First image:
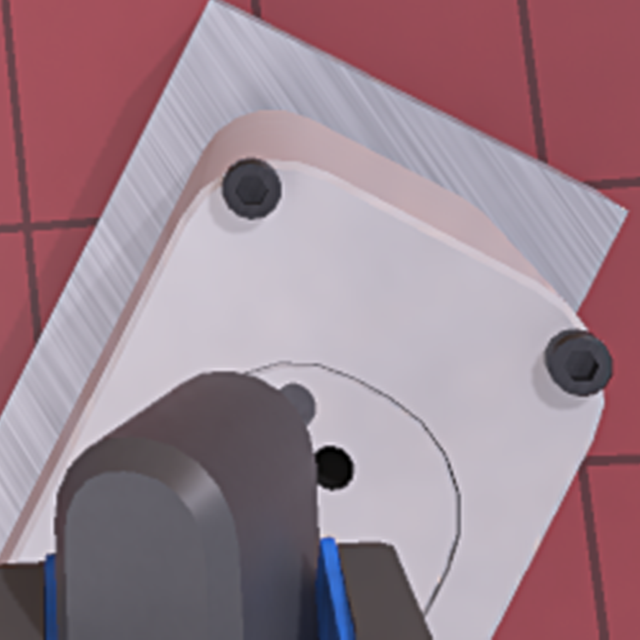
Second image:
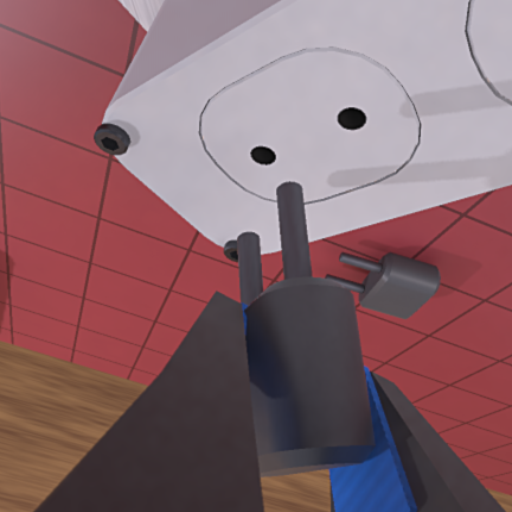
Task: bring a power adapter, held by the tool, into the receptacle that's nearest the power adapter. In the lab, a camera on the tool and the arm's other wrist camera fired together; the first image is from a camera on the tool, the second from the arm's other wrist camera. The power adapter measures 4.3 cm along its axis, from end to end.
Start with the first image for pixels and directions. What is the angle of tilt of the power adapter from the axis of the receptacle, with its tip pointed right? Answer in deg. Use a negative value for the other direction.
17
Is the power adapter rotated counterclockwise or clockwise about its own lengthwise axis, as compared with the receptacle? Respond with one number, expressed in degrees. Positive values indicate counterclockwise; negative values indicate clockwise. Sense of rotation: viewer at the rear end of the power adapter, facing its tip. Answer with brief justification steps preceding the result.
Across its tip, its midline runs from (283, 497) to (322, 502)
Matched to the receptacle, that would run from (285, 487) to (320, 513)
So it's rolled about 30° counterclockwise
So: 30
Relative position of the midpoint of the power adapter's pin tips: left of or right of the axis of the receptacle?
right
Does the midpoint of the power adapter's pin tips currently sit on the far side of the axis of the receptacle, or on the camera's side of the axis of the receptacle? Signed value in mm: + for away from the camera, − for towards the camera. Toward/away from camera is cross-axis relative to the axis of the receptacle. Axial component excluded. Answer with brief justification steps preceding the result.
The first image: tip at (302, 500), receptacle at (294, 543)
The second image: tip at (267, 212), receptacle at (305, 138)
Let g be the gap along the axis, d the offset away from the first image's camera, and s the offset to the right in the first image
s ≈ 1.2 mm
In the first image it looks -3.9 mm out along the axis: 0.42 g + 0.91 d - 0.01 s = -3.9
In the second image it looks 14.1 mm out along the axis: 0.69 g - 0.69 d - 0.23 s = 14.1
Solving: g = 11.3 mm, d = -9.5 mm
So: -9.5
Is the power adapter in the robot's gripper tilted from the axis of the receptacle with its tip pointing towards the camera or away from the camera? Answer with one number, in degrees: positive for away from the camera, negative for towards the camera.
5
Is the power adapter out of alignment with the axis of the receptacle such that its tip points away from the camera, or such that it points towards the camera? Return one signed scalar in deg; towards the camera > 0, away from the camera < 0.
-5
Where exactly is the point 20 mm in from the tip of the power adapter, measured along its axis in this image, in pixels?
(241, 577)
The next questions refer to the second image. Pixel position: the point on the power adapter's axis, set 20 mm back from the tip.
(275, 321)
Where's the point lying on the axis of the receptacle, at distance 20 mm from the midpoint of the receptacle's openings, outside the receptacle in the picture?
(288, 226)
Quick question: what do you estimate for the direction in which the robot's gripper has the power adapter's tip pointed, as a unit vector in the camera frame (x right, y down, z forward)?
[-0.07, -0.90, 0.43]
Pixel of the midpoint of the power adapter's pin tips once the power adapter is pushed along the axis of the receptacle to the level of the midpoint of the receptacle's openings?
(277, 167)
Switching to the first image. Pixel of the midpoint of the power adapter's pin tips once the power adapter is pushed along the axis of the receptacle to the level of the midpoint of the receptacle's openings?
(299, 455)
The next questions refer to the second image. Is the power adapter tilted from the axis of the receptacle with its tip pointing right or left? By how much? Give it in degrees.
15 deg left
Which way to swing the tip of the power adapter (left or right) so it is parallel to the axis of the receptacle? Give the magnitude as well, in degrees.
15 deg right
